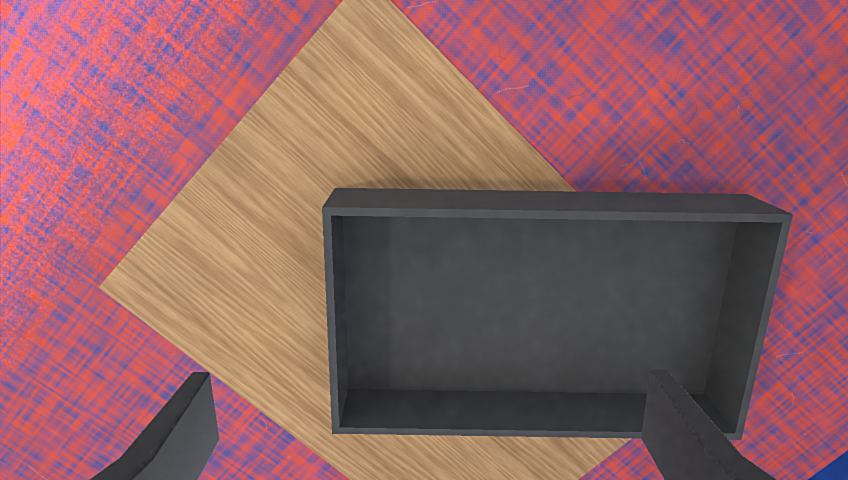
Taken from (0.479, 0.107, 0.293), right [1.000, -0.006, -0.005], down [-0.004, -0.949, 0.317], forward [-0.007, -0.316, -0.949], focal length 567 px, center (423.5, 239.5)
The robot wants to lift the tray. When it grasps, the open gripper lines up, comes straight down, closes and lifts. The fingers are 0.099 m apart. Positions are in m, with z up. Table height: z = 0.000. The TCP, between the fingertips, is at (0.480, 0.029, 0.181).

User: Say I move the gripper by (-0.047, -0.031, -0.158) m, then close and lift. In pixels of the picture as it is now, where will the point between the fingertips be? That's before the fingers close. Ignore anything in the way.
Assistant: (337, 274)

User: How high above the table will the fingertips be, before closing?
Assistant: 0.023 m

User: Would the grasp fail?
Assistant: No.

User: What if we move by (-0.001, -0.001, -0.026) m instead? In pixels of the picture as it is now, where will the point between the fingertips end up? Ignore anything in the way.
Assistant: (424, 353)

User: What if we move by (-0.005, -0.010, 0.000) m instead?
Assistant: (408, 441)

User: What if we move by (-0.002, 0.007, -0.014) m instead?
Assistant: (422, 348)

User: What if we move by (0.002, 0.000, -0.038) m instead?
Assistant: (435, 328)
